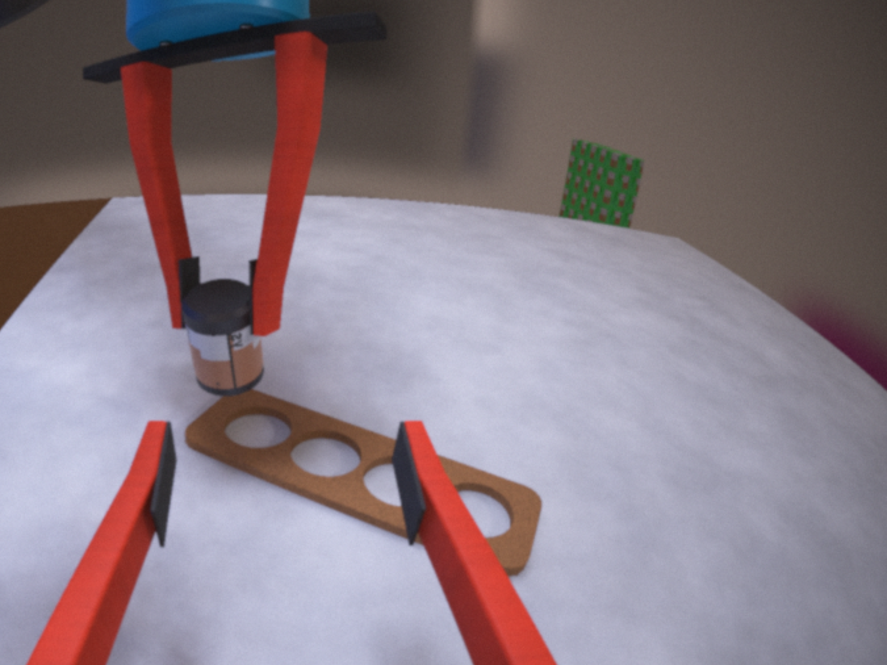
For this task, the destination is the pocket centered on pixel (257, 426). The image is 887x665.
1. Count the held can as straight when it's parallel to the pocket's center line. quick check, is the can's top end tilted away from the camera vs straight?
no
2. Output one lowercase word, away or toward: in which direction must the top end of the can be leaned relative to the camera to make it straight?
away
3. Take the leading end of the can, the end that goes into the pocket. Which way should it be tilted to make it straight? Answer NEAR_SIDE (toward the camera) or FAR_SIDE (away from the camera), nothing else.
NEAR_SIDE
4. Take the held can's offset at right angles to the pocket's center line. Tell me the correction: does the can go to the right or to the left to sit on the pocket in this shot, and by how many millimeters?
To the right, 12.2 millimeters
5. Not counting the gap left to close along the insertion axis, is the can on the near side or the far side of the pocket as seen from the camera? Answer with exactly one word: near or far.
near
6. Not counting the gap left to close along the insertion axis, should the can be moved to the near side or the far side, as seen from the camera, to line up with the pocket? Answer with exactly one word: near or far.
far
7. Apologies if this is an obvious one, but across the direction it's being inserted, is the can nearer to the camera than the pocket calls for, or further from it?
nearer
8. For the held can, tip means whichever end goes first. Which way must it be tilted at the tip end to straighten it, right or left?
left
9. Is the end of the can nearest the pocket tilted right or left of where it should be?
right
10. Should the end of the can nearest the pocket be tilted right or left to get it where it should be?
left
